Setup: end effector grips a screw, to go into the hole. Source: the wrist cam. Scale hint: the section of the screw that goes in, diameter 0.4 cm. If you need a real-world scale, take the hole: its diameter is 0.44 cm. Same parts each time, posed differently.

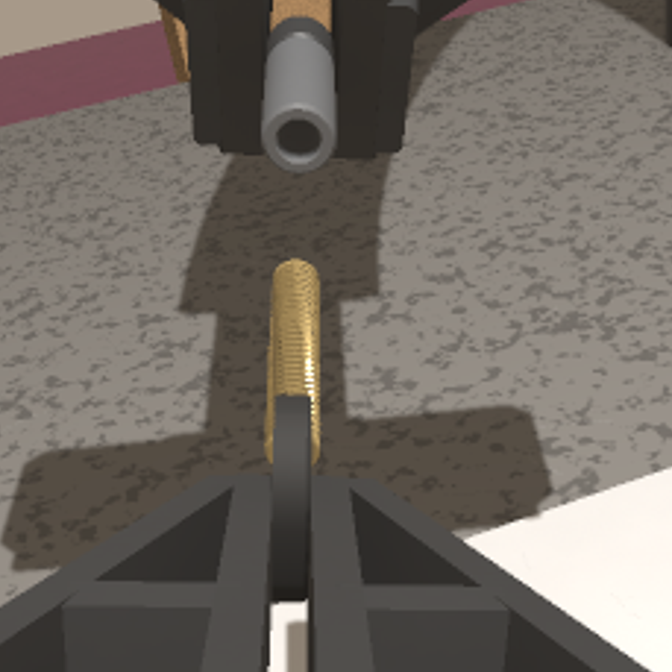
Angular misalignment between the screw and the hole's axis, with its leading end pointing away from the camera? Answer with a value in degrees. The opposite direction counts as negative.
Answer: 0
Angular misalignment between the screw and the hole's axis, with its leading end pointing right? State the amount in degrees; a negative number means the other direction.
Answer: 0
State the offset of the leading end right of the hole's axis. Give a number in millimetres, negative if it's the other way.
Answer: 0.0
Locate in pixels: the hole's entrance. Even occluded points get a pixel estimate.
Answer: (298, 141)
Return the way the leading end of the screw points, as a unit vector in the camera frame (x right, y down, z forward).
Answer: [-0.05, -0.68, 0.74]

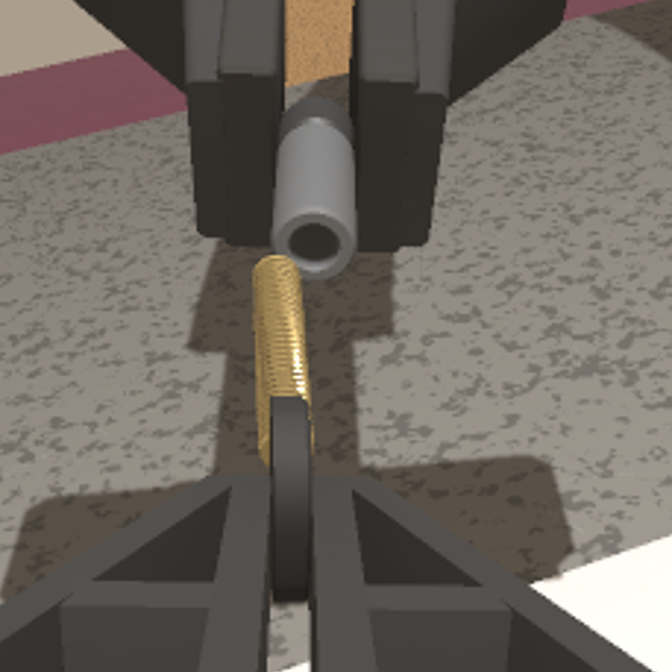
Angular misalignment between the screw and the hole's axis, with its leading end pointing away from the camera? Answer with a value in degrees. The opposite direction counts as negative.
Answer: -1
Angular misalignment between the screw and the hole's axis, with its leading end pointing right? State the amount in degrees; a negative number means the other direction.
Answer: -4
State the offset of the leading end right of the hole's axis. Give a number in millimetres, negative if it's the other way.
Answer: -3.1
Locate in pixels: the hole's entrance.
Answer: (314, 247)
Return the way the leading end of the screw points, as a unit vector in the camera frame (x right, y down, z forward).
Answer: [-0.10, -0.69, 0.72]
